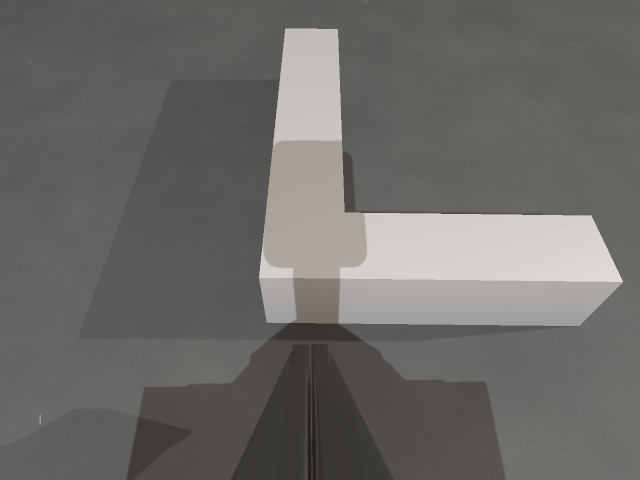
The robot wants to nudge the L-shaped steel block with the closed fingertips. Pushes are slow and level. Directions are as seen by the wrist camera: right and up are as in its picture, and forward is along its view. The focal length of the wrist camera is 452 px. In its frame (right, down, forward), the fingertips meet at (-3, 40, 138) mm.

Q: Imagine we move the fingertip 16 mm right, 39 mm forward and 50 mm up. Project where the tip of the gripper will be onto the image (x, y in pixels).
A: (354, 214)

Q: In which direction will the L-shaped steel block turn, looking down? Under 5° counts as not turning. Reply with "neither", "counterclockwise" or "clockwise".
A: neither

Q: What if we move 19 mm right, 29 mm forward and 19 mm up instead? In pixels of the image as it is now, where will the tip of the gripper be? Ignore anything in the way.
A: (364, 297)

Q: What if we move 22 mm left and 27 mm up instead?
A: (237, 280)
